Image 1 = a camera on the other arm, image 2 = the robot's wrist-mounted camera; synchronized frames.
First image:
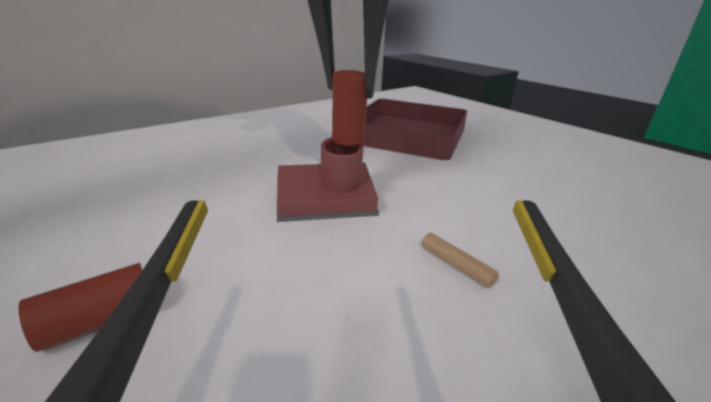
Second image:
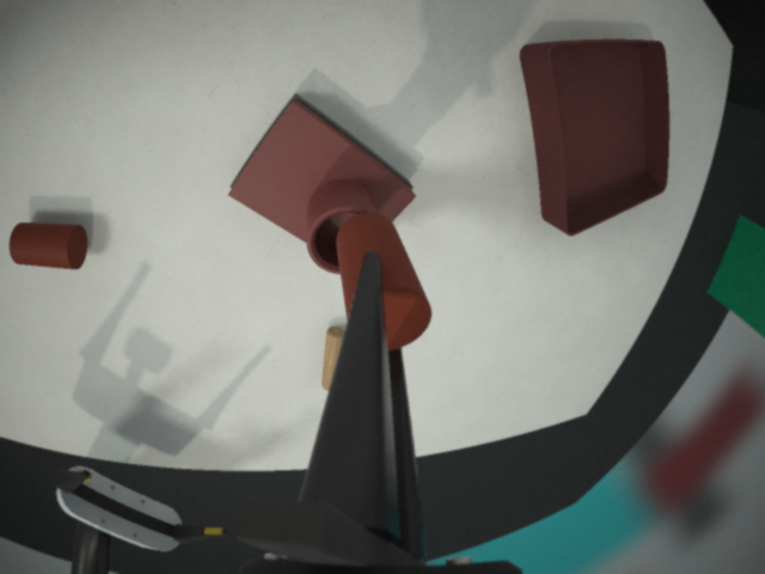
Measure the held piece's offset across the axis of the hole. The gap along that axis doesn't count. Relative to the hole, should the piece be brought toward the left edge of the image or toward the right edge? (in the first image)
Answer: It should be brought toward the left edge.

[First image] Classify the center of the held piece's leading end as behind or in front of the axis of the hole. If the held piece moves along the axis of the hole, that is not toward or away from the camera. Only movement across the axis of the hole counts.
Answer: Behind

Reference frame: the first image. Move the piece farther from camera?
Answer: No
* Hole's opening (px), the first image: (342, 145)
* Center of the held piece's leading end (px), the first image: (348, 137)
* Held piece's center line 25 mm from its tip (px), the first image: (349, 113)
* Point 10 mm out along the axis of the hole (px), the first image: (342, 135)
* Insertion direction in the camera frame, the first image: [-0.06, 0.81, 0.59]
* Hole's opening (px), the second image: (346, 242)
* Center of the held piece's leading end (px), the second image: (367, 240)
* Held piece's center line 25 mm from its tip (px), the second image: (375, 268)
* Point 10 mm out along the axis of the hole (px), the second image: (347, 252)
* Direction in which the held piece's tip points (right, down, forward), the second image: [-0.18, -0.60, 0.78]
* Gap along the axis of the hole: 3.5 mm
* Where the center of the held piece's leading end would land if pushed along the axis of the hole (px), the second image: (366, 237)
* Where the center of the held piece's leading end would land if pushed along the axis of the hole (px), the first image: (347, 141)

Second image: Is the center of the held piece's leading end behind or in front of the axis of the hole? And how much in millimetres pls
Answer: In front, 0.3 mm
